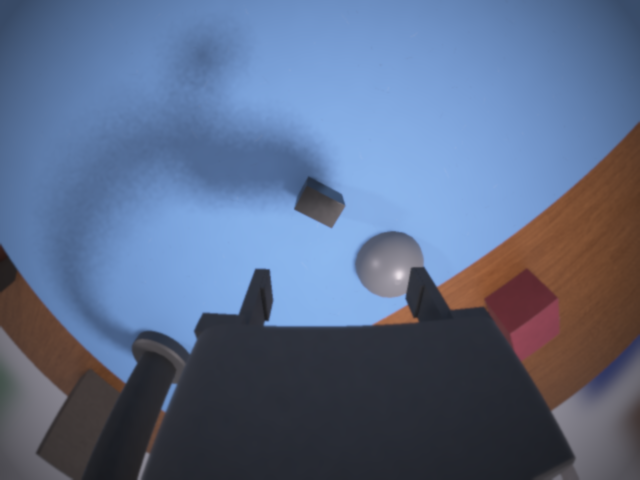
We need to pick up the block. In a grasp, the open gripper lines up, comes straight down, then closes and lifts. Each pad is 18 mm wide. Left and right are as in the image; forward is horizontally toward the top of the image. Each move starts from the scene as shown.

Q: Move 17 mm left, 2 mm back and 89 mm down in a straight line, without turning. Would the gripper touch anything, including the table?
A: No

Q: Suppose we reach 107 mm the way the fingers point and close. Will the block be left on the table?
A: No.

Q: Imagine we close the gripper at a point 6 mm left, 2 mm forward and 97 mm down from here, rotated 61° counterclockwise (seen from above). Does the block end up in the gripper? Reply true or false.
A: true
